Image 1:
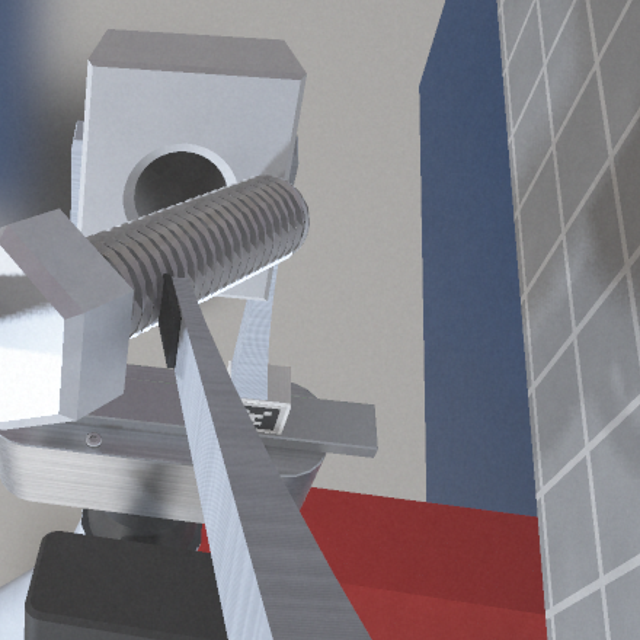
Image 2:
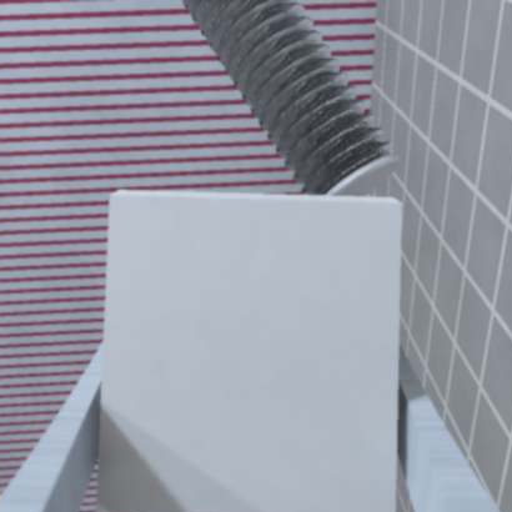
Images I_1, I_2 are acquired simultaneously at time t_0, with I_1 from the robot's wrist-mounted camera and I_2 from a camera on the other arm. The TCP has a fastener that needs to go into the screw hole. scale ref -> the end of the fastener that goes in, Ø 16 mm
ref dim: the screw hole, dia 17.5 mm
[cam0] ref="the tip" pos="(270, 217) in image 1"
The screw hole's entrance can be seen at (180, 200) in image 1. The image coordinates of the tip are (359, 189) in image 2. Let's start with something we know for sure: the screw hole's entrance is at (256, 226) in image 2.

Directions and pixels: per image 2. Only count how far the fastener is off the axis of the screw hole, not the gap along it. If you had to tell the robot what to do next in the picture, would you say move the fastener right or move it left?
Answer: I'd say move it left.

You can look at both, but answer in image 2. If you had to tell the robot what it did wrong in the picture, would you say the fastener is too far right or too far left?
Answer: I'd say it's too far right.

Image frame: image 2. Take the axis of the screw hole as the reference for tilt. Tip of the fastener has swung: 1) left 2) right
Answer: 2
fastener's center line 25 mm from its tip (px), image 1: (192, 251)
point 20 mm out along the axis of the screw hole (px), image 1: (179, 236)
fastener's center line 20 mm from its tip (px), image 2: (292, 84)
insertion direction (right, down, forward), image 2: [-0.03, 1.00, -0.06]
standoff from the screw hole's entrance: 0.0063 m
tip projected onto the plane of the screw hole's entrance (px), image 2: (358, 229)
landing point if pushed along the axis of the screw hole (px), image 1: (267, 206)
